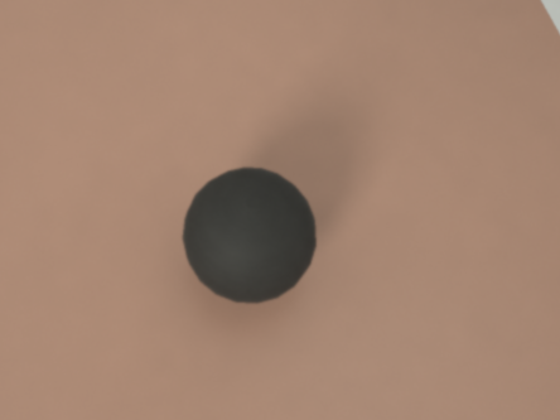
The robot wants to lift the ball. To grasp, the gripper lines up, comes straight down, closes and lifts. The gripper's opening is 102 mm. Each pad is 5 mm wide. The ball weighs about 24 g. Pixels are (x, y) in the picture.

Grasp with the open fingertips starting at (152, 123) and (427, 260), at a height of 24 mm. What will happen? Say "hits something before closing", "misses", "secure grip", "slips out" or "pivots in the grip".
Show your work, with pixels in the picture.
Way in: clear.
The fingers overlap it by 10 mm from their tips.
They meet a corner or a slope.
That's too steep for friction to hold.
Answer: slips out
